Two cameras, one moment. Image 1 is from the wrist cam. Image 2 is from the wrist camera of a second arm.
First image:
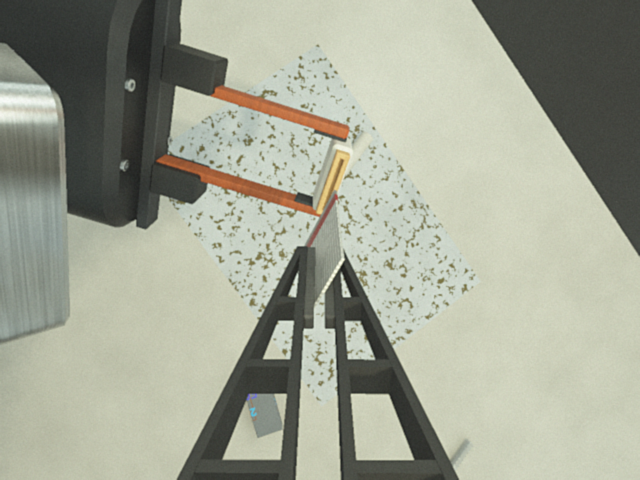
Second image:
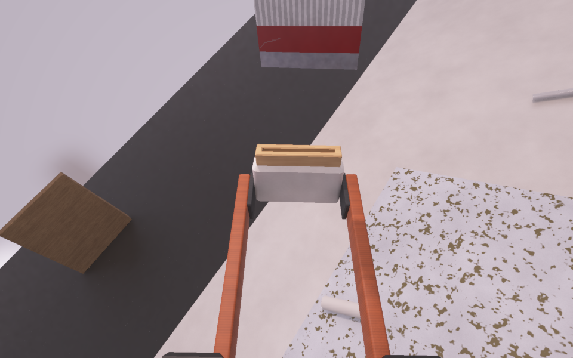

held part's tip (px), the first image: x=320, y=218
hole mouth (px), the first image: x=332, y=185
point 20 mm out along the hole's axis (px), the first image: x=333, y=205
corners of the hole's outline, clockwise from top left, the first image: x=340, y=158, x=344, y=159, x=325, y=211, x=321, y=210
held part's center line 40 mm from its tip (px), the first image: x=320, y=278
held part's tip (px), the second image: x=308, y=67
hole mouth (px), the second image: x=298, y=149
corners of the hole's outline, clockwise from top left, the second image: x=262, y=147, x=335, y=148, x=335, y=152, x=261, y=150
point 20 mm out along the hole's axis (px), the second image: x=300, y=96
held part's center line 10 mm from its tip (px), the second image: x=307, y=25
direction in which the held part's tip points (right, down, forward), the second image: [0.06, 0.69, 0.72]
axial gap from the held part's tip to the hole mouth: 31.1 mm
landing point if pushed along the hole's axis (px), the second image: x=303, y=159
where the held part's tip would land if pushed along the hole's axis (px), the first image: x=320, y=186

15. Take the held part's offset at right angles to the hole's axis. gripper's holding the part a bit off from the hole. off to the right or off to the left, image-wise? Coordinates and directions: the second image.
to the right

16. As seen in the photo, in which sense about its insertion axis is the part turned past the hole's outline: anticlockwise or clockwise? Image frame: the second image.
clockwise

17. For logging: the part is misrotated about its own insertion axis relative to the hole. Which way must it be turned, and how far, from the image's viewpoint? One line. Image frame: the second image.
counterclockwise 9 degrees

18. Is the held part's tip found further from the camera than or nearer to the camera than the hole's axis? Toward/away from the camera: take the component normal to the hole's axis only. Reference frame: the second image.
nearer

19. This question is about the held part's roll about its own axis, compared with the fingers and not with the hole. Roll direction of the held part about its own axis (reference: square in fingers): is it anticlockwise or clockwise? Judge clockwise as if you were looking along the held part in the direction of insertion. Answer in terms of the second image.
clockwise

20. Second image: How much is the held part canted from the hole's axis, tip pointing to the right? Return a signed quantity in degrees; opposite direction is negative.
3

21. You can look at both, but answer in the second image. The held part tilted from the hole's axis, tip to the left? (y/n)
no

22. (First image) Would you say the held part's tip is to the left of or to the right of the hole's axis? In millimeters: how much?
left, 5.2 mm

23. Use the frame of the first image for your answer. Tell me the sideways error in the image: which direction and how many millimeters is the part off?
Left, 5.2 mm
